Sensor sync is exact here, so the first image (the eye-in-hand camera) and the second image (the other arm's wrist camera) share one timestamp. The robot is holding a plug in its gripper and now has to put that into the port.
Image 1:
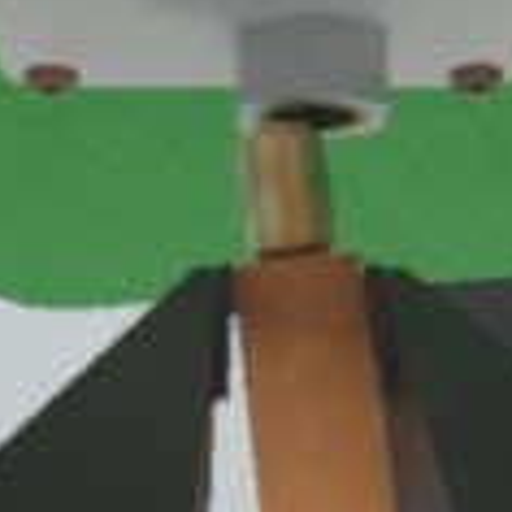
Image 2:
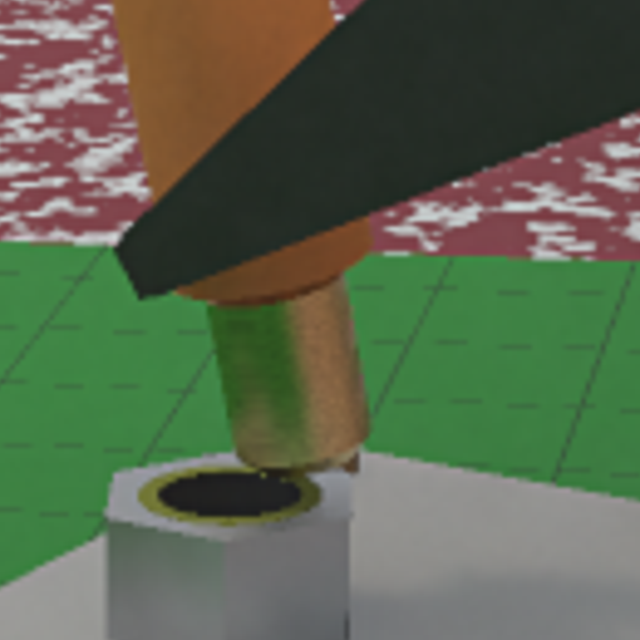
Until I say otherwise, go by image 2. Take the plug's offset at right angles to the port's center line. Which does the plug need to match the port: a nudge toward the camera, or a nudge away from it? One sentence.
It needs a nudge toward the camera.

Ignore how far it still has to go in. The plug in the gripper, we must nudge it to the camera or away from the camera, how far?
To the camera, 1.3 mm.

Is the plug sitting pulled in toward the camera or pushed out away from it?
Pushed out away from the camera, 1.3 mm.

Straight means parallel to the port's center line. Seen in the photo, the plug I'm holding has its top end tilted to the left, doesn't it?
Yes

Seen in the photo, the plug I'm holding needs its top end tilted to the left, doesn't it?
No

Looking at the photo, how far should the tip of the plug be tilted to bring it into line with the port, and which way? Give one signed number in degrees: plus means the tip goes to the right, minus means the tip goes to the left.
-11°

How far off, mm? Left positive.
-5.1 mm
